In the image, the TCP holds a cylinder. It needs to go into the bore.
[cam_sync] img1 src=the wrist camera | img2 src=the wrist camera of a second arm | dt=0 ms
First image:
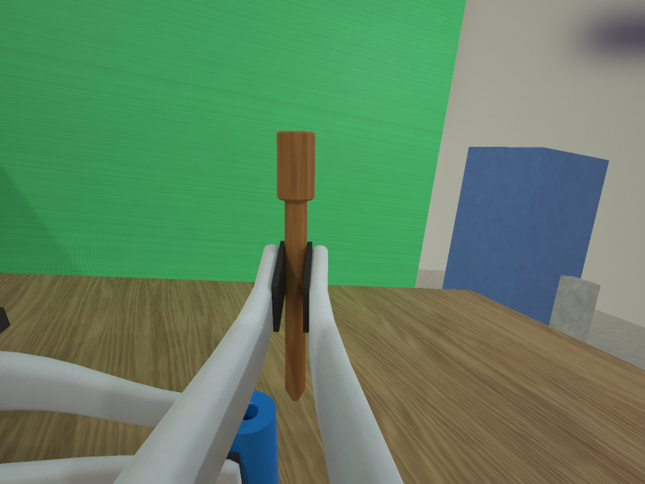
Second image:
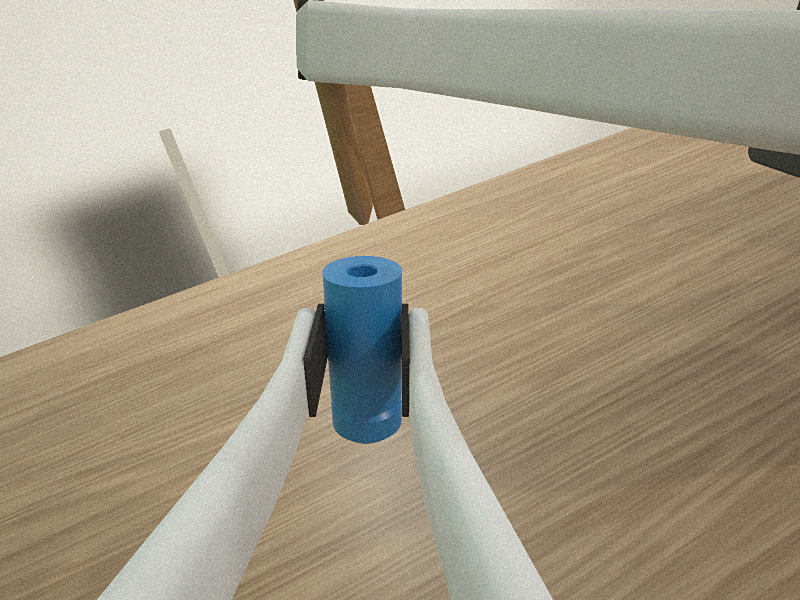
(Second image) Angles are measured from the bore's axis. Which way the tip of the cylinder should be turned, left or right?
It should be turned to the left.

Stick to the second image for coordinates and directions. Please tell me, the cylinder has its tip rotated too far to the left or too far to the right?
Too far to the right.

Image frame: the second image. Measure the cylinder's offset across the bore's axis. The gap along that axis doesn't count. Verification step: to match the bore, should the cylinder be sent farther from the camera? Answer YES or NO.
NO

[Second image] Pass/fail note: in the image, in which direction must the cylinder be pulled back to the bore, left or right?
Left
